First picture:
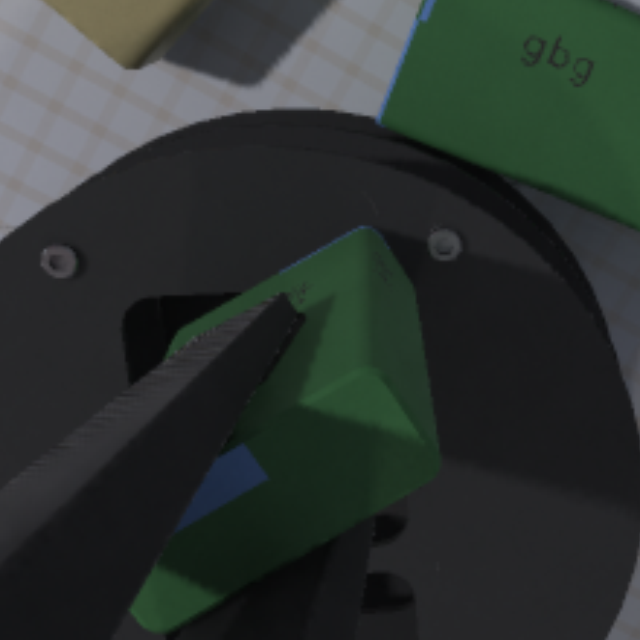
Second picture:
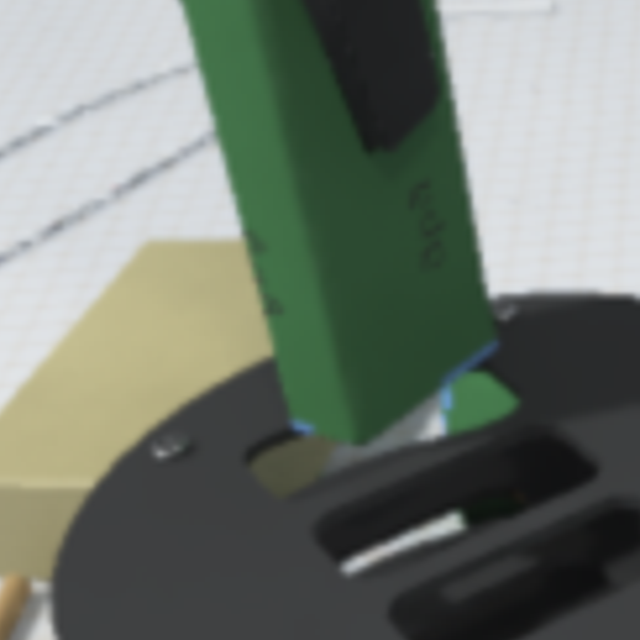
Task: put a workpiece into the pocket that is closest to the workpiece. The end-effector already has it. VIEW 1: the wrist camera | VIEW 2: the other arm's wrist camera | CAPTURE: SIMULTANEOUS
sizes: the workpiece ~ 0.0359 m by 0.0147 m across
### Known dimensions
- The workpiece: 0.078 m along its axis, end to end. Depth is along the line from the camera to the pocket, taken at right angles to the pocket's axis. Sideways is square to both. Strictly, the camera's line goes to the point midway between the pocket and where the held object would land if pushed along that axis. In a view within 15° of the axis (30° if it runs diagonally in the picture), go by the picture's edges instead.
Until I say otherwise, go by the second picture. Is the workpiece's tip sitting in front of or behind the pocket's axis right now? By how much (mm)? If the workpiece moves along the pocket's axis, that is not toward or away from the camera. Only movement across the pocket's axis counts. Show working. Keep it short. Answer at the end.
The second picture: tip at (399, 386), pocket at (383, 426)
The first picture: tip at (296, 316), pocket at (262, 353)
Let g be the gap along the axis, d the offset away from the second picture's camera, and s the offset to the right in the second picture
s ≈ 4.0 mm
In the second picture it looks 5.2 mm out along the axis: 0.86 g + 0.51 d = 5.2
In the first picture it looks -7.4 mm out along the axis: 0.33 g - 0.92 d - 0.21 s = -7.4
Solving: g = 1.5 mm, d = 7.7 mm
So: Behind, 7.7 mm
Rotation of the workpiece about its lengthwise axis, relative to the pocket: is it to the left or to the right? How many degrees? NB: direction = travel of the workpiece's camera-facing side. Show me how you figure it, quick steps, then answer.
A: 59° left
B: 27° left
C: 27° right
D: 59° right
Across its tip, its midline runs from (364, 378) to (434, 395)
Matched to the pocket, that would run from (380, 370) to (418, 403)
So it's rolled about 27° to the right
So: C
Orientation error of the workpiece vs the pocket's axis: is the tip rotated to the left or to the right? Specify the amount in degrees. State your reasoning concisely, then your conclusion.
Tip at (399, 386)
30 mm back along its center line: (358, 197)
If it were straight, that would be at (344, 203)
The difference has a component of 14.7 px to the right
At about 7.05 px/mm, that's 14.7 / 7.05 = 2.1 mm
Its tail end leans asin(2.1 / 30) = 4° that way, so its tip points to the left
So: Left, 4°
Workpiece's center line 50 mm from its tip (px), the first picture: (278, 418)
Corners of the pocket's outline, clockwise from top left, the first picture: (116, 298), (390, 285), (399, 405), (134, 420)
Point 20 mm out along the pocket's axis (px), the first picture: (241, 393)
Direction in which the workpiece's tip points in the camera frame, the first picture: [-0.22, -0.28, 0.93]
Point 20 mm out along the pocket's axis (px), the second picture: (347, 307)
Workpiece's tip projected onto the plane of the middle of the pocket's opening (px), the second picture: (401, 395)
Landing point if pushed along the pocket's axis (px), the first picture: (297, 313)
